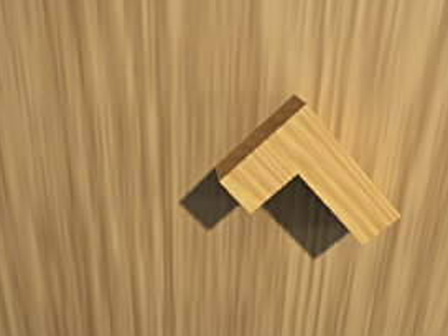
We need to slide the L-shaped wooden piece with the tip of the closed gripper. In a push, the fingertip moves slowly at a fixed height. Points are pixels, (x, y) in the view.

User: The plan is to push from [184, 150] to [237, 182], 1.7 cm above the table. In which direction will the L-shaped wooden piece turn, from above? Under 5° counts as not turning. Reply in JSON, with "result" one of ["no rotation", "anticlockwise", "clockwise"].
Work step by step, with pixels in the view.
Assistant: In the view, it goes mostly right.
The center of mass is at [308, 170].
The push's line passes below the center of mass.
Pushing right, below the center of mass, turns it counterclockwise.
Answer: {"result": "anticlockwise"}
